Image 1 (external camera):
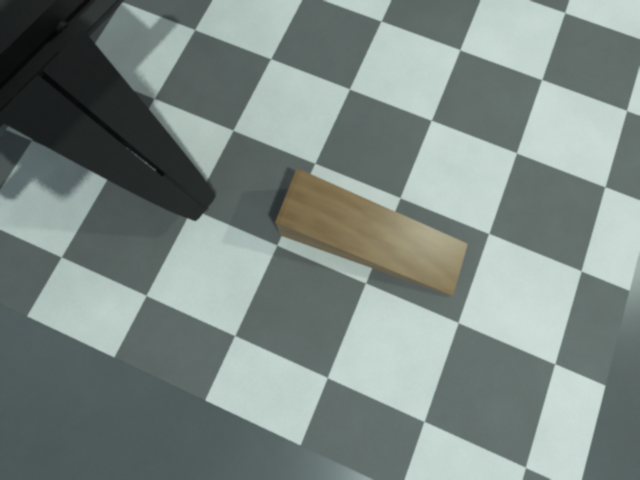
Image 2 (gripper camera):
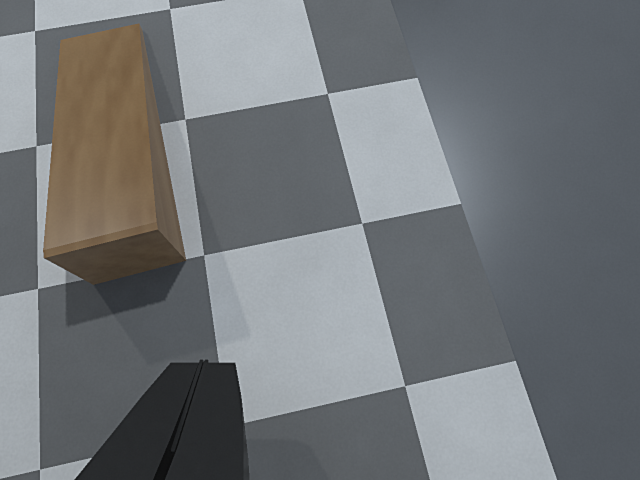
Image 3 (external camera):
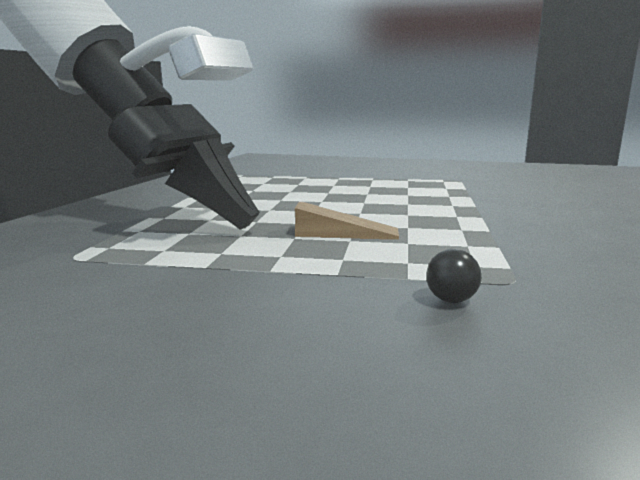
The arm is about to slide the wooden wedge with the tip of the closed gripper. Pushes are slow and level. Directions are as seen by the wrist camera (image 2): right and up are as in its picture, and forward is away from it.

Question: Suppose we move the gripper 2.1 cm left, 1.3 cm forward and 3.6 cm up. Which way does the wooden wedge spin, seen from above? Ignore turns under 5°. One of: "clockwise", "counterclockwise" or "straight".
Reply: straight
